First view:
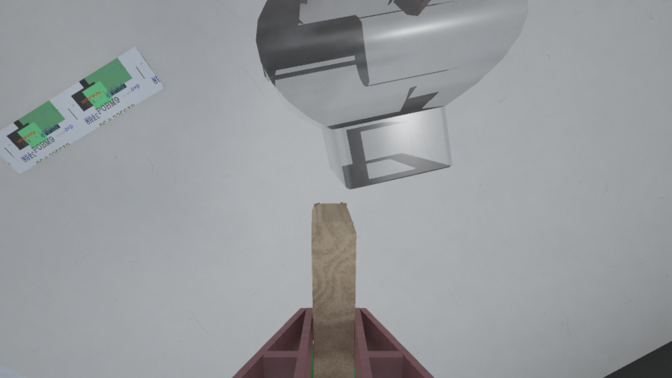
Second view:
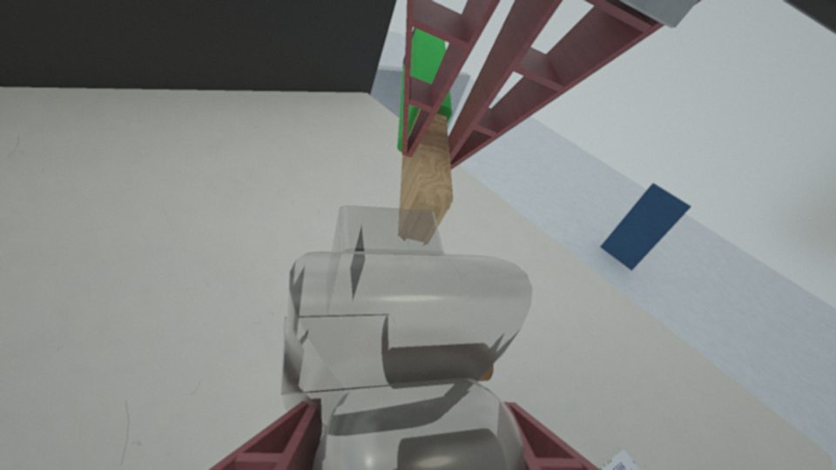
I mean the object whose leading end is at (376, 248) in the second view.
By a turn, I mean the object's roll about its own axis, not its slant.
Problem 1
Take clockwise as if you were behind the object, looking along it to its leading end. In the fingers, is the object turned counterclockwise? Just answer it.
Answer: no
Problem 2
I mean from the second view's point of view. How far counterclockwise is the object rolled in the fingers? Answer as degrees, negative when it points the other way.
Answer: -15
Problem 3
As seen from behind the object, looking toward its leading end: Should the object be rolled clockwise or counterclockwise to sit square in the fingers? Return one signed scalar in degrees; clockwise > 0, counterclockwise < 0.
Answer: -15
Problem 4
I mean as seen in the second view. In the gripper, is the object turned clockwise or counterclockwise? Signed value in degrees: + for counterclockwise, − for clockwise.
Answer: -15
